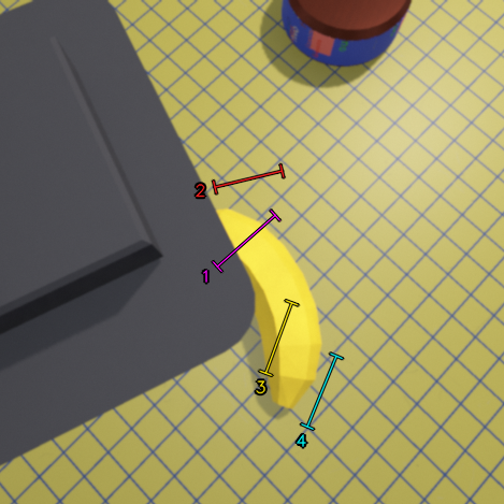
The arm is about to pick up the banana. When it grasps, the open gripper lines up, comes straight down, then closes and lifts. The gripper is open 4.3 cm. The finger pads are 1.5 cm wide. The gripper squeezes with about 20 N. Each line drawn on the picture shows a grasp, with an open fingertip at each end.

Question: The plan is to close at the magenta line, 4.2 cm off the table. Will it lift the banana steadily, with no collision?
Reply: No
